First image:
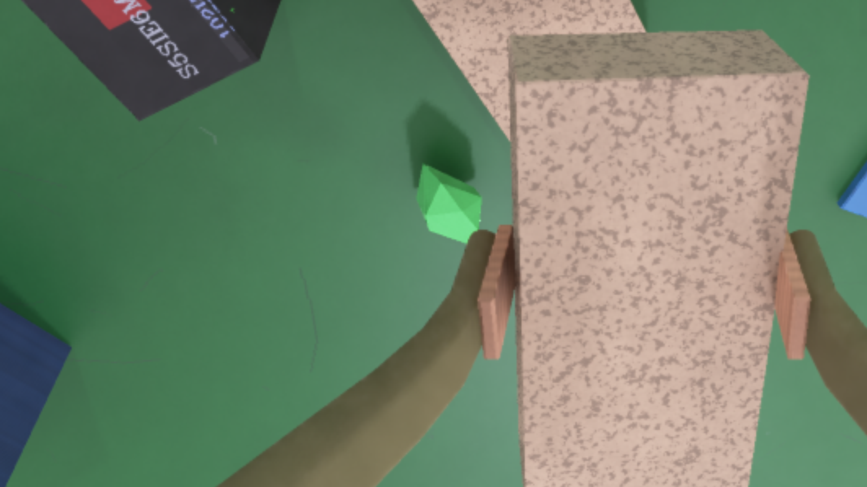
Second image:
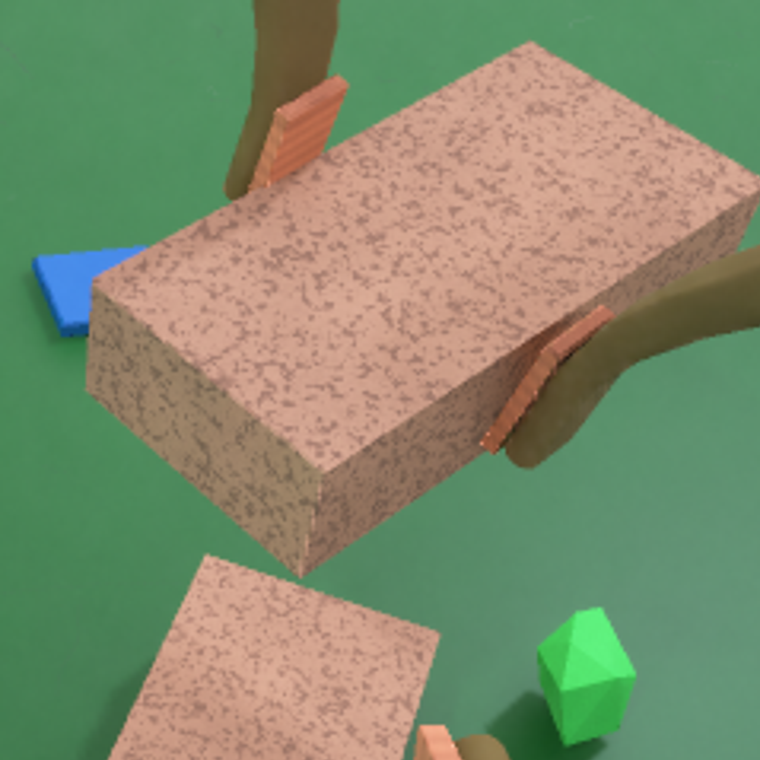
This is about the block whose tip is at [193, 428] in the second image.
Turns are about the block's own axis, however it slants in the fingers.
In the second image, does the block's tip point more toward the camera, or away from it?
Toward
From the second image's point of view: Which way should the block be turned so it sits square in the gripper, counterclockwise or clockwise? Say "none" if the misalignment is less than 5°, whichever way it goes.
Clockwise
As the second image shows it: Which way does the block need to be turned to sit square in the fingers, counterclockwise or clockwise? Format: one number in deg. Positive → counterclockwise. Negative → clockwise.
-11
